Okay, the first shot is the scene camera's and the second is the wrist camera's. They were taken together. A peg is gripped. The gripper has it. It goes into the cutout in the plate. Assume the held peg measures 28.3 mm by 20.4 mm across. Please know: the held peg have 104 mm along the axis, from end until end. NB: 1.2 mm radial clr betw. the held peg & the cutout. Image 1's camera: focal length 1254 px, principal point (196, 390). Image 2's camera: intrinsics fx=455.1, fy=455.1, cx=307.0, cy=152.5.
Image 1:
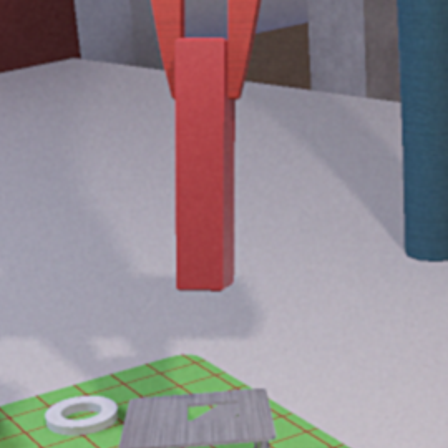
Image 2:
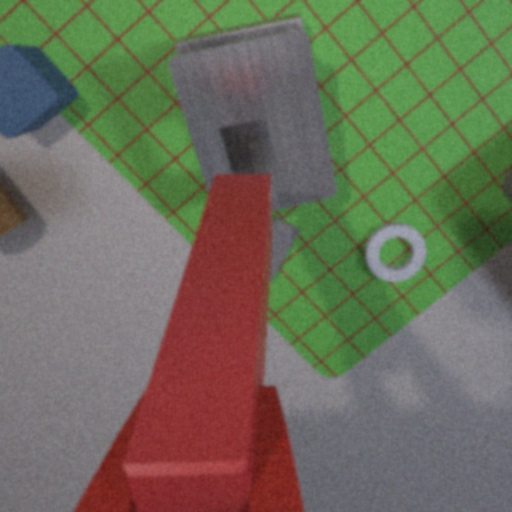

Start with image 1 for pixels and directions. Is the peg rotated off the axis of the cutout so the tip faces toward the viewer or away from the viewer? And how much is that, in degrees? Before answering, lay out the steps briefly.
If it were straight, the peg would be seen about 82° from end-on
It's seen about 83° from end-on
Its rear end leans 83 - 82 = 1° away from the viewer, so its tip points toward the viewer
So: 1 deg toward
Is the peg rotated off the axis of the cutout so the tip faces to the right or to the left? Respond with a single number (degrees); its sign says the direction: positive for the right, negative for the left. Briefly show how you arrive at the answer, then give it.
Tip at (205, 287)
50 mm back along its center line: (205, 171)
If it were straight, that would be at (195, 171)
The difference has a component of 10.1 px to the right
At about 2.35 px/mm, that's 10.1 / 2.35 = 4.3 mm
Its rear end leans asin(4.3 / 50) = 5° that way, so its tip points to the left
So: -5
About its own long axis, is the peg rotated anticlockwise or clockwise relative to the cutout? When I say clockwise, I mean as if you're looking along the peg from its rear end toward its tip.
Clockwise
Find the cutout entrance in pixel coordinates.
(212, 410)
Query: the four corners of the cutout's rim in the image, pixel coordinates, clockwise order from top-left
(187, 404), (237, 399), (239, 416), (187, 420)
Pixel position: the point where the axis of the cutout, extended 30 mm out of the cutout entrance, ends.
(207, 344)
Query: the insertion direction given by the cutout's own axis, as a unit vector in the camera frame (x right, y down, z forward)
[0.09, 0.97, 0.23]
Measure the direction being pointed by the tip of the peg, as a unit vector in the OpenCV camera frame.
[0.00, 0.98, 0.20]
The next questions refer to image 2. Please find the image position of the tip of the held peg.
(245, 205)
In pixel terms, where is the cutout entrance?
(249, 151)
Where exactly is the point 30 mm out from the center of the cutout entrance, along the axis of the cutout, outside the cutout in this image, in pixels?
(249, 178)
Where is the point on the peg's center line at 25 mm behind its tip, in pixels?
(238, 245)
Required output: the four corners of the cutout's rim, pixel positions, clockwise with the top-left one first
(218, 128), (265, 118), (278, 174), (234, 184)
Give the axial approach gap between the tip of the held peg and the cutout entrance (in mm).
55.0
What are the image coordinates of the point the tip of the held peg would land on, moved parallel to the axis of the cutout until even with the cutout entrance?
(246, 151)
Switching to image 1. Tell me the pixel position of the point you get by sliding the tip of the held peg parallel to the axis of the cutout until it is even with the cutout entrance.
(215, 410)
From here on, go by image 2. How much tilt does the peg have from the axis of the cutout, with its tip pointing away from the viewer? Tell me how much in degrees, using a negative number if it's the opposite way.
-3
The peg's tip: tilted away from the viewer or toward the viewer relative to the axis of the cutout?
Toward
